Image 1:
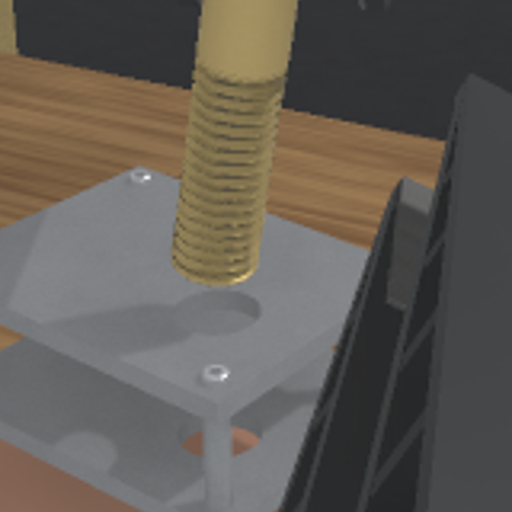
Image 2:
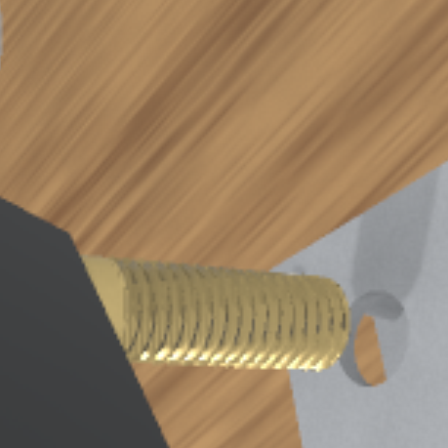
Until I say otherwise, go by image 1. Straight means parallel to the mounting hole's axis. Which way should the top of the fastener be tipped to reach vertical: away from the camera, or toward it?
away

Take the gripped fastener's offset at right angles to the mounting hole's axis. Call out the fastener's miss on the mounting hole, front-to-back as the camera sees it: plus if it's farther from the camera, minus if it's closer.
-1.5 mm

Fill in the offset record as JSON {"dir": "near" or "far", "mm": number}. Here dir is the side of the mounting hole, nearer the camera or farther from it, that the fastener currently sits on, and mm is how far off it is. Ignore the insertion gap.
{"dir": "near", "mm": 1.5}

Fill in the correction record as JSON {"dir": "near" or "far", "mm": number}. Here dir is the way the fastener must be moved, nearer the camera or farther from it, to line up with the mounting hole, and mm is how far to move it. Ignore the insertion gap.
{"dir": "far", "mm": 1.5}

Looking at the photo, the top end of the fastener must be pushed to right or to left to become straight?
left

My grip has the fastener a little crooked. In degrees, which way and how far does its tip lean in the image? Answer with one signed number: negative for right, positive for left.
8°

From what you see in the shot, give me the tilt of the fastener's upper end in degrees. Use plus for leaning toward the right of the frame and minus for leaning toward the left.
8°
